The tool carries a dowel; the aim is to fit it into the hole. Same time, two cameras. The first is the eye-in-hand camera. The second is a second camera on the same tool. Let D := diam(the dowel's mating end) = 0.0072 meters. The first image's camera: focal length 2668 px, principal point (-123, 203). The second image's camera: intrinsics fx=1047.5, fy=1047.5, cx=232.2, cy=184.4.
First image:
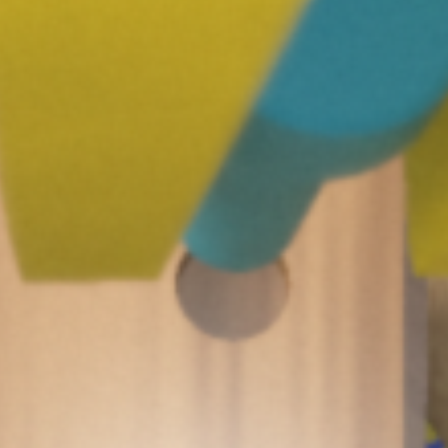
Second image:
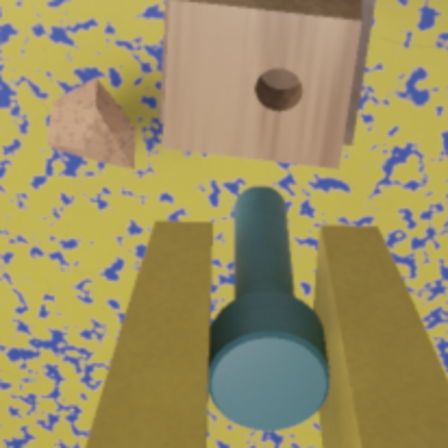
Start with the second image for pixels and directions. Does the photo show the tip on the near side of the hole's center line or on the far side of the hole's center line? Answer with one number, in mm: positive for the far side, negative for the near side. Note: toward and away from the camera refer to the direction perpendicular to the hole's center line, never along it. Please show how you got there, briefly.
Tip at (260, 209), hole at (278, 90)
Gap along the axis ≈ 35.8 mm
Pushed straight in, it lands at (278, 89)
Its miss has a component of 0.4 px to the near side
Scale that way ≈ 5.41 px/mm
Offset = 0.4 / 5.41 = 0.1 mm
=> -0.1

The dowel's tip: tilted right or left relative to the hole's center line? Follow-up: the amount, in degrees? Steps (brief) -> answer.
Tip at (260, 209)
30 mm back along its center line: (266, 335)
If it were straight, that would be at (237, 356)
The difference has a component of 25.4 px right
At about 8.99 px/mm, that's 25.4 / 8.99 = 2.8 mm
Its rear end leans asin(2.8 / 30) = 5° that way, so its tip points left
=> Left, 5 degrees

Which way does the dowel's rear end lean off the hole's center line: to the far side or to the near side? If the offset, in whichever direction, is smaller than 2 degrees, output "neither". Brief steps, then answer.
If it were straight, the dowel would be seen about 34° from end-on
It's seen about 28° from end-on
Its rear end leans 34 - 28 = 6° to the near side, so its tip points to the far side
=> Near side
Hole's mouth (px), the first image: (232, 284)
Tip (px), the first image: (236, 210)
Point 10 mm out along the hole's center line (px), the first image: (233, 267)
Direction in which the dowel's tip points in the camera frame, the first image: [0.02, 0.25, 0.97]
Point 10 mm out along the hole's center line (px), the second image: (274, 119)
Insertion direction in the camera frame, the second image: [0.11, -0.53, 0.84]
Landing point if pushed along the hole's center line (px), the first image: (231, 283)

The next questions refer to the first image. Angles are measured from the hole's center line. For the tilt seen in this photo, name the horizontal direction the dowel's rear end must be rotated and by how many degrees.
Left, 6°

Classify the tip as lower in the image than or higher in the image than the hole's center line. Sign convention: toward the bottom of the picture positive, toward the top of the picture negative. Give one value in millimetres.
-0.1
